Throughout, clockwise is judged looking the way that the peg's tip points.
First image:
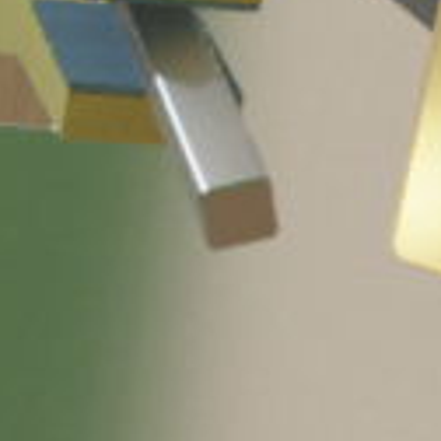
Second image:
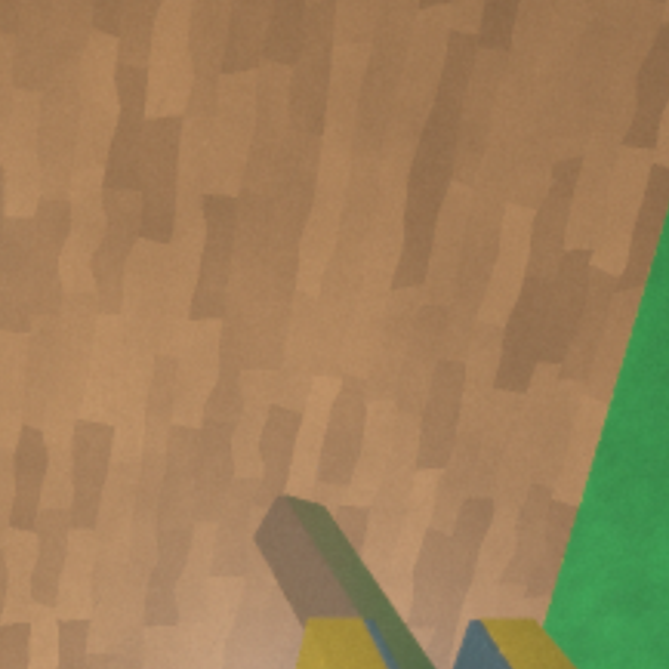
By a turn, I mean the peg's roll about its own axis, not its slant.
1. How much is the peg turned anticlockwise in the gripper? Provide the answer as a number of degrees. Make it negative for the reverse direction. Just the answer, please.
-19
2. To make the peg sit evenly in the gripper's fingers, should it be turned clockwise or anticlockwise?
anticlockwise
